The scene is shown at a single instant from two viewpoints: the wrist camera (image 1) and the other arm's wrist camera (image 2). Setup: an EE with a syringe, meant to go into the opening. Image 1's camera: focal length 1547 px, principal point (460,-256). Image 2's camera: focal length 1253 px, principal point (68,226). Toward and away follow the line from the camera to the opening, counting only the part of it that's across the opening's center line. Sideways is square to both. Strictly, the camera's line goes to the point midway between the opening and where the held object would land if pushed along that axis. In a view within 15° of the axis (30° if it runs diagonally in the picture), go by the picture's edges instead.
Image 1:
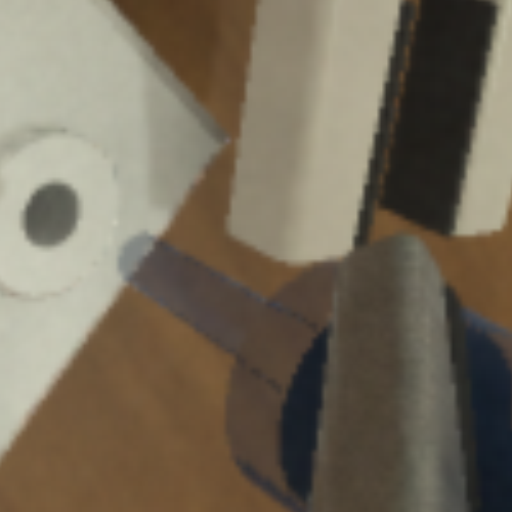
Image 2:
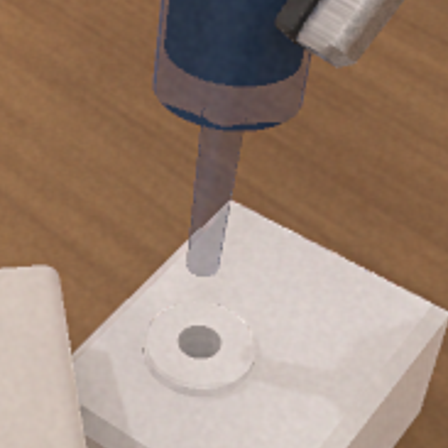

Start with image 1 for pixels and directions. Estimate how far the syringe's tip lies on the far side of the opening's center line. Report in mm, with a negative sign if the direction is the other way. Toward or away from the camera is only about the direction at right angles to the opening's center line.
1

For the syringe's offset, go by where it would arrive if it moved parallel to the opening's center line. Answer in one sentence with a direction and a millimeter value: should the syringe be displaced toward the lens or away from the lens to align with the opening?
It should be displaced 1 mm toward the lens.

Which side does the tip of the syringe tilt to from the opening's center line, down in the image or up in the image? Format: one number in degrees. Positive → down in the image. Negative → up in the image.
-7

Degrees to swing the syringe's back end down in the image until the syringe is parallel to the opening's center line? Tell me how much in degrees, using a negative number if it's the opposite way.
-7
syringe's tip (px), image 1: (138,257)
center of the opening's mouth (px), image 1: (51,214)
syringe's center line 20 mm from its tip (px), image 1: (291,353)
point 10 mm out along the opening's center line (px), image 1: (120,237)
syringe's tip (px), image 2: (202,266)
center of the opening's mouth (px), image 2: (199,341)
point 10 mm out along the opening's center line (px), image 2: (204,286)
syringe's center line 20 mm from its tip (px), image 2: (223,120)
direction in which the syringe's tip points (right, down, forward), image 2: [-0.04, 0.78, 0.62]
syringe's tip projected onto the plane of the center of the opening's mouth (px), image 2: (196,334)
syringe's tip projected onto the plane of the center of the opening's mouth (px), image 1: (53,228)

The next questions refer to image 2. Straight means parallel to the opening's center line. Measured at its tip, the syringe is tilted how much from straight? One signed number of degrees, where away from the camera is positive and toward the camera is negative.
-7°
